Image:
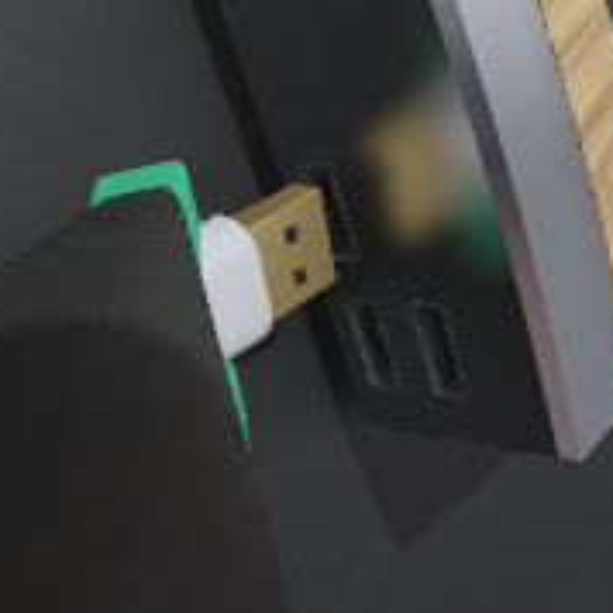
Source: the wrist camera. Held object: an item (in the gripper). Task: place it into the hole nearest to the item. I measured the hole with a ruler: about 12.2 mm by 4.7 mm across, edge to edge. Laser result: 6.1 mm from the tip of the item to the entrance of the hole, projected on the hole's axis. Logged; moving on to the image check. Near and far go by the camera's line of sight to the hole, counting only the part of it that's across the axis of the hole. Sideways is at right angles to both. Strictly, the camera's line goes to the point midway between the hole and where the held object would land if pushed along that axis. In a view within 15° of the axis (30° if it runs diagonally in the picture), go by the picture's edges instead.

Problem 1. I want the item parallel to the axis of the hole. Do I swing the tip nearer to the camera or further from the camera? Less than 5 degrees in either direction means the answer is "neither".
neither

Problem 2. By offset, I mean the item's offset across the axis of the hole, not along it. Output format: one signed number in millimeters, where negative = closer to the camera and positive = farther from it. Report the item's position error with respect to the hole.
-3.8

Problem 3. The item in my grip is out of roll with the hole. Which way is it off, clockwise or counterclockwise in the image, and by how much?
Clockwise, by 11.9°.

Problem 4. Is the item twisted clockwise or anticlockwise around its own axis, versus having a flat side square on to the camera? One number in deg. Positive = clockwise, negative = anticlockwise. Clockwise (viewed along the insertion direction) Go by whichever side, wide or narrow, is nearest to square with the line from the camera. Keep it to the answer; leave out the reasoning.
30.3
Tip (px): [315, 232]
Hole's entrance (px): [327, 212]
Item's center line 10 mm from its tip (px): [254, 268]
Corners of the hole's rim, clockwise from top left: [299, 168], [325, 165], [355, 257], [330, 257]
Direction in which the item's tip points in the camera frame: [0.75, -0.38, 0.54]
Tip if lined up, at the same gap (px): [294, 232]
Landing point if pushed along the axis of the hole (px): [349, 211]
